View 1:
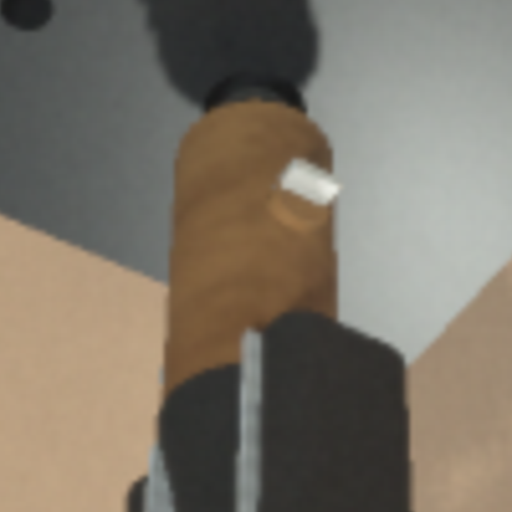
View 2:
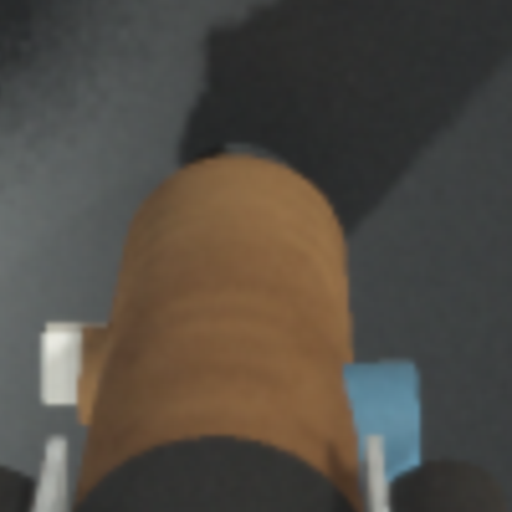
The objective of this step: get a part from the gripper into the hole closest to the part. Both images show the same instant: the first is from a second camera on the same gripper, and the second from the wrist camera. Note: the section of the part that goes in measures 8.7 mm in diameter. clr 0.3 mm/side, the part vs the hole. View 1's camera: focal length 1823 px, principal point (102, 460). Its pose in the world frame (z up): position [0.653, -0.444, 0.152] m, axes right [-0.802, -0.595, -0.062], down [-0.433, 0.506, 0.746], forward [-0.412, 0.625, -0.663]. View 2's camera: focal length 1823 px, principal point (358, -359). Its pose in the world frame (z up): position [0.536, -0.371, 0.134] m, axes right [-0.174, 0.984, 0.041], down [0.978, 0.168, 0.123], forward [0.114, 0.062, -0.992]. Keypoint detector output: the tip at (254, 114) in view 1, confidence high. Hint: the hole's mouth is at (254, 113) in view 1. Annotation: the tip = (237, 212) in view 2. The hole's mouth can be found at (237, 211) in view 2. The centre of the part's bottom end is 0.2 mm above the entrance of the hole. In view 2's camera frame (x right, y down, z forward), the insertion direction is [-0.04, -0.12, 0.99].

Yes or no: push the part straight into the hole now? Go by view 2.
Yes. It's lined up and straight, so slide it straight in.
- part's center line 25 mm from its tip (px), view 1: (252, 305)
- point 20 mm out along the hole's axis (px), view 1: (252, 263)
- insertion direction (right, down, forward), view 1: [0.06, -0.75, 0.66]
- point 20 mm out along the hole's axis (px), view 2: (228, 368)
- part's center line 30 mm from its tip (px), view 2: (221, 475)
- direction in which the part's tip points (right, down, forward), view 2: [-0.04, -0.12, 0.99]
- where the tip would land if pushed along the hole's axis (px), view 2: (237, 211)
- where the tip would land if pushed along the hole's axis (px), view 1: (254, 113)
